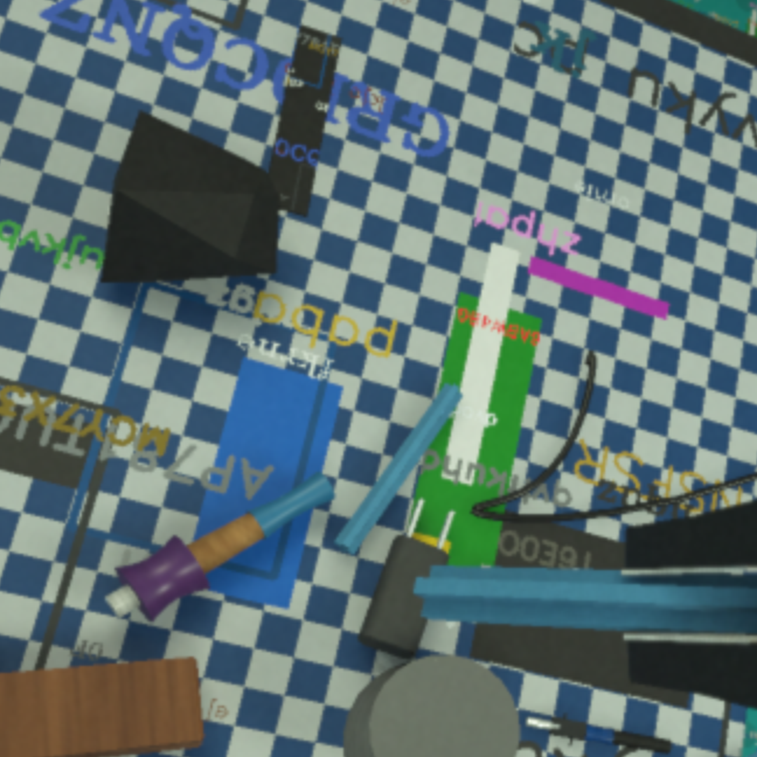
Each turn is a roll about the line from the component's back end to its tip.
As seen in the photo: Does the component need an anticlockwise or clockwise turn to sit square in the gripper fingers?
Anticlockwise

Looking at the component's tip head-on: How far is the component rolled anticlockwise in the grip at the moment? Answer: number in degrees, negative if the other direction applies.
17.5

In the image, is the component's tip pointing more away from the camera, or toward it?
Away

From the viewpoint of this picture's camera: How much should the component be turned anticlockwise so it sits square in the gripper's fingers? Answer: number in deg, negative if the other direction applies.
17.5

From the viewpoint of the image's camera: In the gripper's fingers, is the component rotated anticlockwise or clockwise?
Clockwise
